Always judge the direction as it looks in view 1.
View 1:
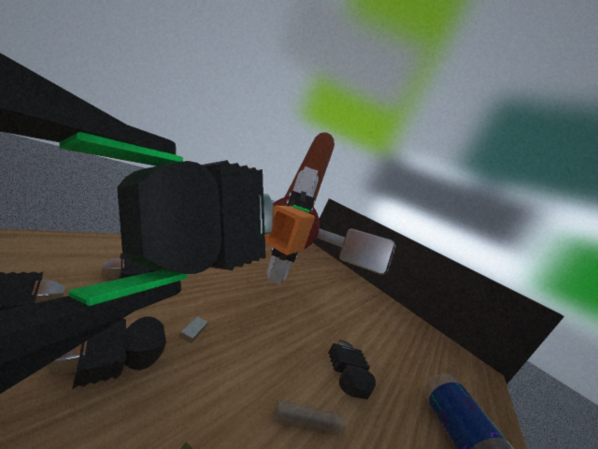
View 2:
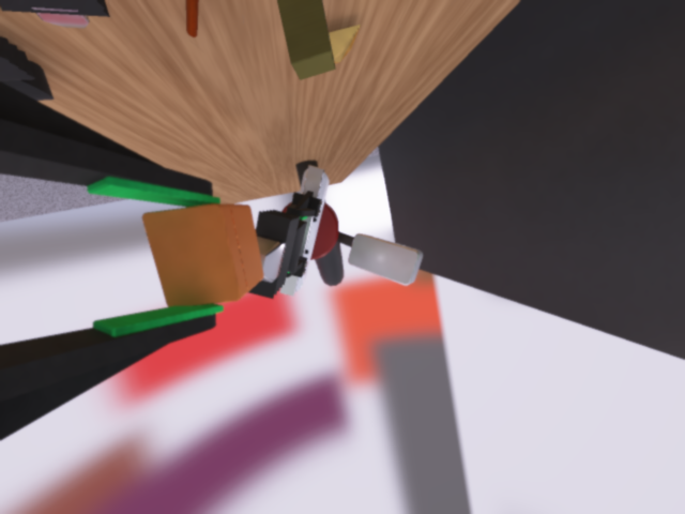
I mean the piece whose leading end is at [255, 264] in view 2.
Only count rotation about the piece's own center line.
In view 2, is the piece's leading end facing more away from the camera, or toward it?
toward
